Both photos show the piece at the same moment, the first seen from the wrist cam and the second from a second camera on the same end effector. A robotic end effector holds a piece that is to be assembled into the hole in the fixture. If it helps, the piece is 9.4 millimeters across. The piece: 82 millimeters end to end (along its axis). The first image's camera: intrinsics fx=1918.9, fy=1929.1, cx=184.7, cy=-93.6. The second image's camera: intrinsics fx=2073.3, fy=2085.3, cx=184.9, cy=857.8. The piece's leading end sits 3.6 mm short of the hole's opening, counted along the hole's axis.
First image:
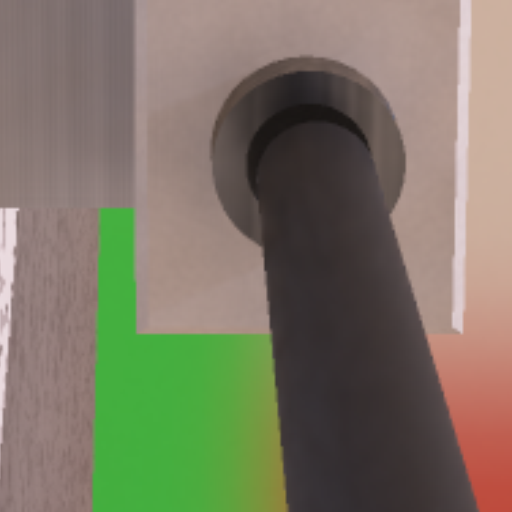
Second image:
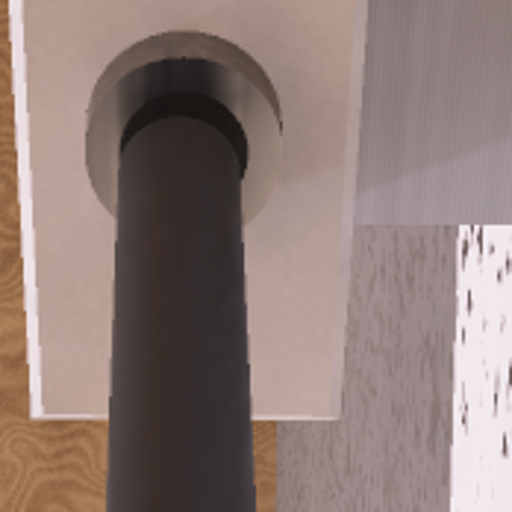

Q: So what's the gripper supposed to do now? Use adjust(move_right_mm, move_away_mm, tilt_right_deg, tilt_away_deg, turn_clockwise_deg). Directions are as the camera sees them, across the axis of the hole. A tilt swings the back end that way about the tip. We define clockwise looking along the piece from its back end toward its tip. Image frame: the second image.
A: adjust(0.4, 0.1, 0, 0, 0)
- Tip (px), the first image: (316, 180)
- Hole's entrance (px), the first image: (309, 165)
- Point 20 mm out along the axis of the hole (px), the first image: (327, 250)
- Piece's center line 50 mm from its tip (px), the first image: (373, 469)
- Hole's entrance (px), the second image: (183, 154)
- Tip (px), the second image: (179, 175)
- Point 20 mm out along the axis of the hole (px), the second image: (182, 287)
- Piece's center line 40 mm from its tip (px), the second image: (180, 479)
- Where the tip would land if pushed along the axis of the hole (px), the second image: (179, 153)
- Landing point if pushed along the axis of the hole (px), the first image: (313, 166)
